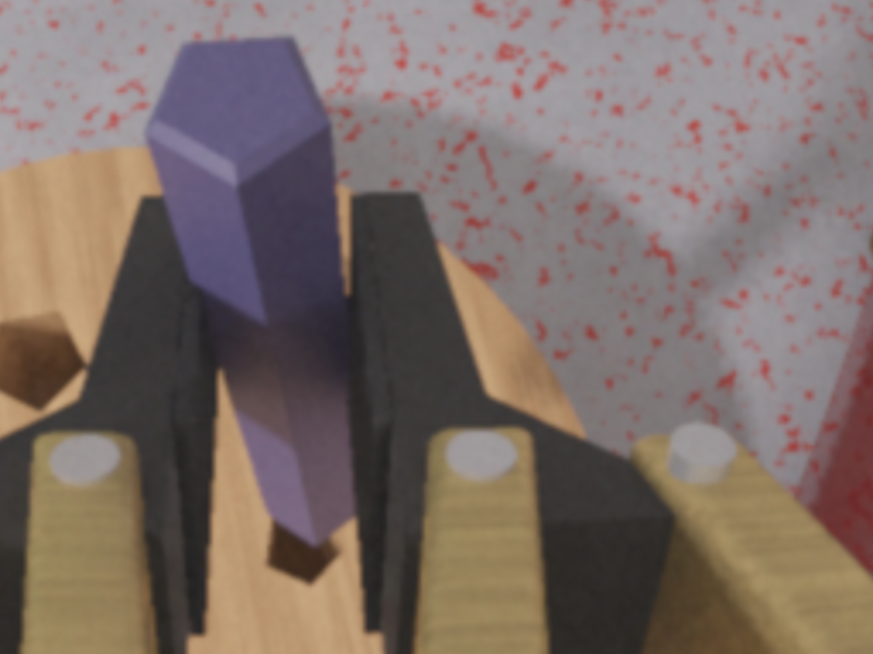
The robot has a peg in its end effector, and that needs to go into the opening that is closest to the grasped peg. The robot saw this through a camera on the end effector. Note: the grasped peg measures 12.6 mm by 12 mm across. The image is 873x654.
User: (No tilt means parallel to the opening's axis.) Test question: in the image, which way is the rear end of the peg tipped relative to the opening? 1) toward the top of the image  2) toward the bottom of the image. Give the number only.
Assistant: 1
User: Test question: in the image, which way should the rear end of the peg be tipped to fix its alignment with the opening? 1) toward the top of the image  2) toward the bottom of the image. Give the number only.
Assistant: 2
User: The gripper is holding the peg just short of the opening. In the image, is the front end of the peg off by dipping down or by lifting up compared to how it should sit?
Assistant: down
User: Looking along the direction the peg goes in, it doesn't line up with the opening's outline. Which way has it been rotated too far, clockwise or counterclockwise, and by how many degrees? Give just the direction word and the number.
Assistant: clockwise 11
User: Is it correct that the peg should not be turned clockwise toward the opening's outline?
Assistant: Yes
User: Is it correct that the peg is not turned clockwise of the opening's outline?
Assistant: No
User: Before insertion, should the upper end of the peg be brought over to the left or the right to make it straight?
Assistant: right
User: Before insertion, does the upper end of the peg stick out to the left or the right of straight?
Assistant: left
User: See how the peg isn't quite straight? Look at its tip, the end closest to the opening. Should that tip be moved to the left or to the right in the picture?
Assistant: Left
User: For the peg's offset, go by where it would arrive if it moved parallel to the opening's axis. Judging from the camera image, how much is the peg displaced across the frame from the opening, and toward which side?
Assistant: 1.3 mm toward the right
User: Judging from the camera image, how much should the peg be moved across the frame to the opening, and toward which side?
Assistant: 1.3 mm toward the left
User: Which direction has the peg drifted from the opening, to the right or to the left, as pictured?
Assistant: It has drifted to the right.
